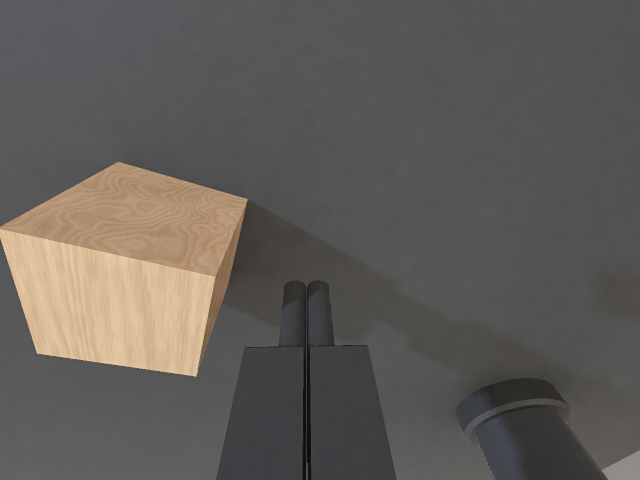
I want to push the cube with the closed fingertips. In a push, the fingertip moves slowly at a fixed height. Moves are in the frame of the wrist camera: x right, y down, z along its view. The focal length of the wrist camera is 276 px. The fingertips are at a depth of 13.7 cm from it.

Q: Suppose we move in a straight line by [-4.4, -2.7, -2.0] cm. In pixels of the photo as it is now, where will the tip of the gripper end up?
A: [201, 240]

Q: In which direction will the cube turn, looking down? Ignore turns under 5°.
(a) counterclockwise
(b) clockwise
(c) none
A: a
